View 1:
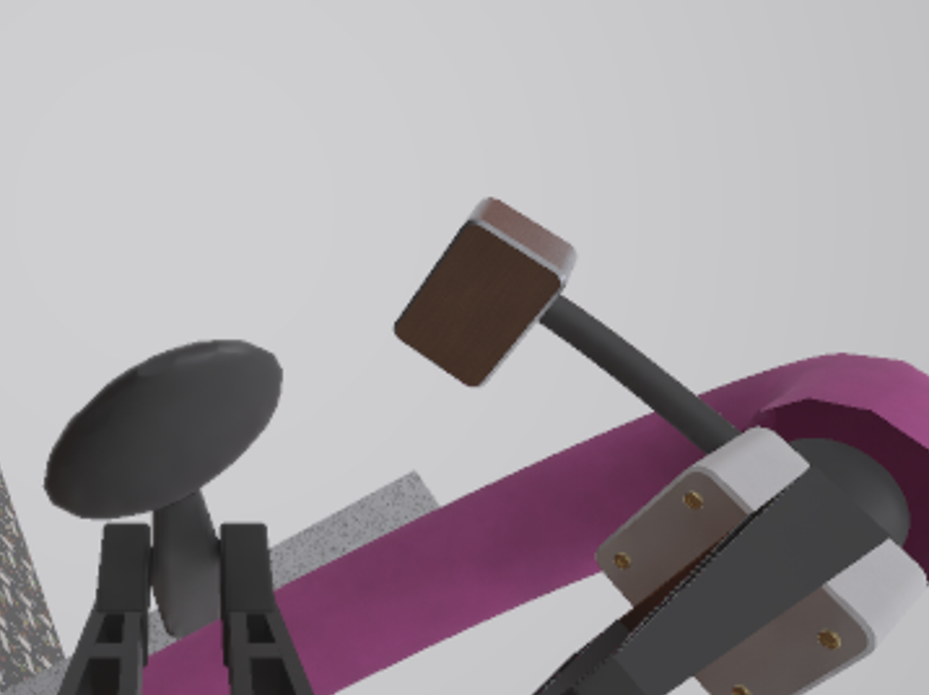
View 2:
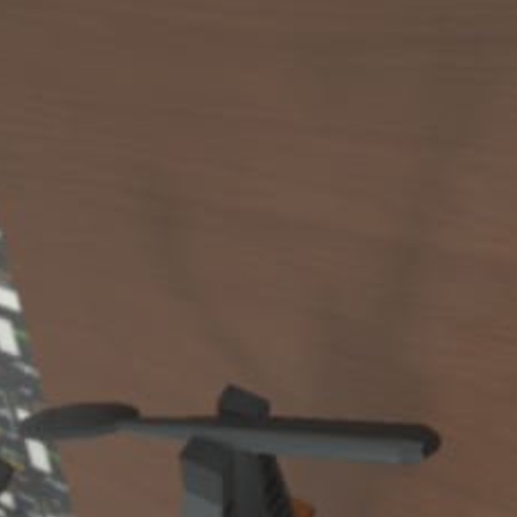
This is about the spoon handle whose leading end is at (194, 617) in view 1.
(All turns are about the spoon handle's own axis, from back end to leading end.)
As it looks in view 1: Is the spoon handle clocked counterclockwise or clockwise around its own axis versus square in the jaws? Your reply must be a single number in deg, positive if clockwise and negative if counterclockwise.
-26
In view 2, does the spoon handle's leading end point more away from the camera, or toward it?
toward
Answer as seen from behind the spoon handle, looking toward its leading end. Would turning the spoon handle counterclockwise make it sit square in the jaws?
no
